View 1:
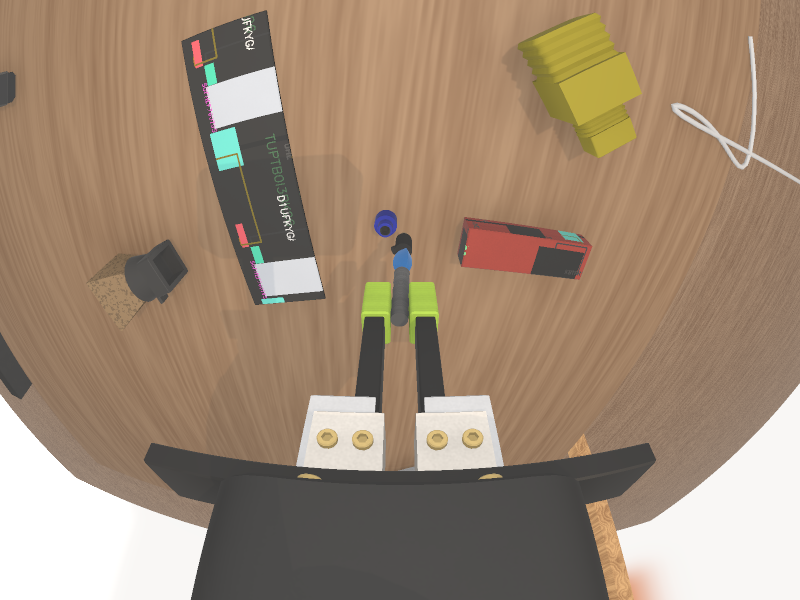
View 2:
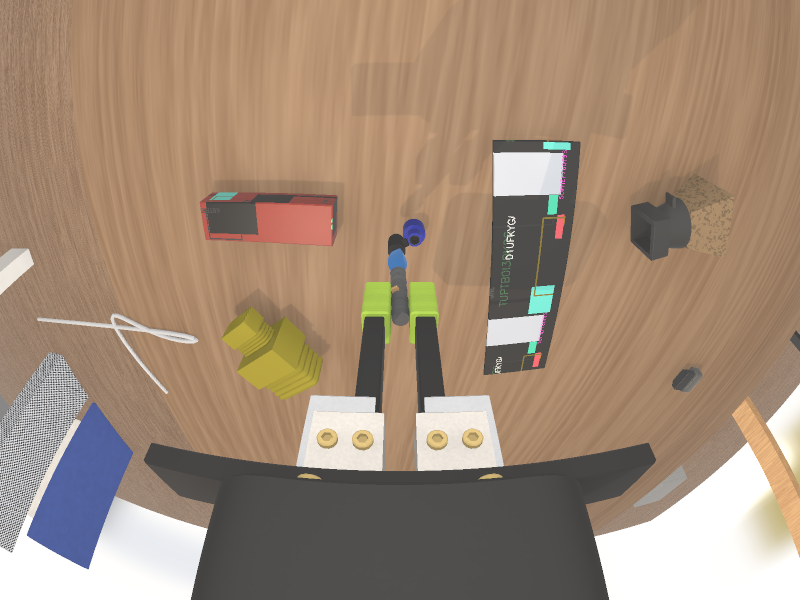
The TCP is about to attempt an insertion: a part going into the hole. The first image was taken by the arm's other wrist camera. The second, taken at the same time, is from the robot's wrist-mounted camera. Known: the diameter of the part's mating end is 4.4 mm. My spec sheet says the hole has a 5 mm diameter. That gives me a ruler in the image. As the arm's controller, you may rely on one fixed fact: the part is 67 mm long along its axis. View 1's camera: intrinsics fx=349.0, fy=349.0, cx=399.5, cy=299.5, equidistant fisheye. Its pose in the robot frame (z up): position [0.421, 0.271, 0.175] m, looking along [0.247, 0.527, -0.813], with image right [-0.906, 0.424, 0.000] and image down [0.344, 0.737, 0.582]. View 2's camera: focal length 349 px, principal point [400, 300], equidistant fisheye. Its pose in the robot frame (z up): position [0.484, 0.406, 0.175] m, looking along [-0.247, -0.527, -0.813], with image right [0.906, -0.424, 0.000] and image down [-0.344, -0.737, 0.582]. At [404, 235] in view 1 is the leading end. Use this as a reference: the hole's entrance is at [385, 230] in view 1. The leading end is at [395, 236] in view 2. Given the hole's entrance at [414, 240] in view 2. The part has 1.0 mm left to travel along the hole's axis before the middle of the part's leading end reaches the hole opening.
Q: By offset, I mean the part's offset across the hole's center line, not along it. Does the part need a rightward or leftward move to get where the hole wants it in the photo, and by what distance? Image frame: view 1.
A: Leftward, 9.6 mm

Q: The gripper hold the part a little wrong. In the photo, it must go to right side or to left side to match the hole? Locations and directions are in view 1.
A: Left side

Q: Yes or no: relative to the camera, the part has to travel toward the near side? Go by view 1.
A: Yes

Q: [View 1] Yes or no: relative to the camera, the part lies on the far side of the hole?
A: Yes

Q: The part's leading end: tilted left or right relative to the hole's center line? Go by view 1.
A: right

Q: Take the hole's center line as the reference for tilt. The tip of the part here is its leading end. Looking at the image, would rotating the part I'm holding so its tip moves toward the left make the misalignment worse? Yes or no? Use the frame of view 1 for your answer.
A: No

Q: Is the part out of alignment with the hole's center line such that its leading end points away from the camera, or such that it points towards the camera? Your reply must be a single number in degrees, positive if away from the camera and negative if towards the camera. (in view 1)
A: 0
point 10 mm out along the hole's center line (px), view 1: [384, 239]
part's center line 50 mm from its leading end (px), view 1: [400, 292]
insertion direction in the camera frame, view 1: [0.00, -0.58, 0.81]
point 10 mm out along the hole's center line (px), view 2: [415, 249]
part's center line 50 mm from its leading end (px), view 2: [399, 292]
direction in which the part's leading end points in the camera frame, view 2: [-0.03, -0.58, 0.82]
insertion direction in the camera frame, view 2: [0.00, -0.58, 0.81]
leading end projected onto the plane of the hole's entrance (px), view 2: [395, 235]
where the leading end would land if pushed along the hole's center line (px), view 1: [404, 235]

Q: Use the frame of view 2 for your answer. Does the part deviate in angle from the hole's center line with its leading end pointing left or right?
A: left

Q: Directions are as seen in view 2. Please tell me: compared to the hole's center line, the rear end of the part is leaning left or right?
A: right
